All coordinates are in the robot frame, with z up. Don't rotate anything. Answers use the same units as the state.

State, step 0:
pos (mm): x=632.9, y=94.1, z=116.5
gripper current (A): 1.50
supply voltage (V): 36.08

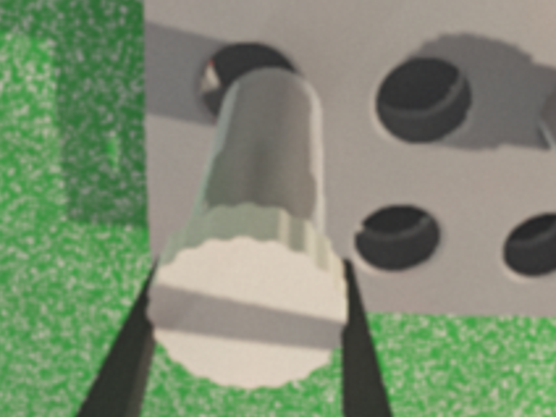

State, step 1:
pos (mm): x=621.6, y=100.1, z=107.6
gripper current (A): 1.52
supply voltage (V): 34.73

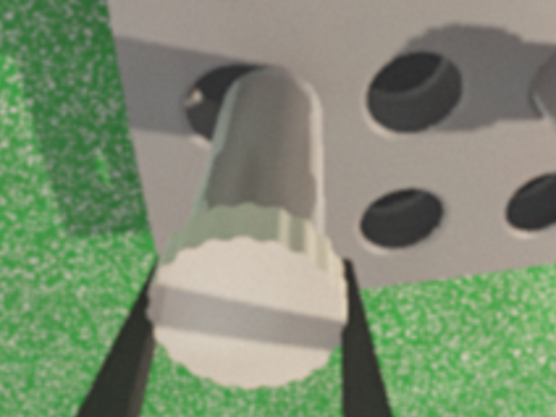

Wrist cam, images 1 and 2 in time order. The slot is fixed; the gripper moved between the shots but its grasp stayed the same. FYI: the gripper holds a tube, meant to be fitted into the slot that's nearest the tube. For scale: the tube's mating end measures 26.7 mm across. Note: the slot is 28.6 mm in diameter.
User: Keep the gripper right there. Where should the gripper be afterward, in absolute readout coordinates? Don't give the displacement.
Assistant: x=621.6, y=100.1, z=107.6

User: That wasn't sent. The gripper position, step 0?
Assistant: x=632.9, y=94.1, z=116.5
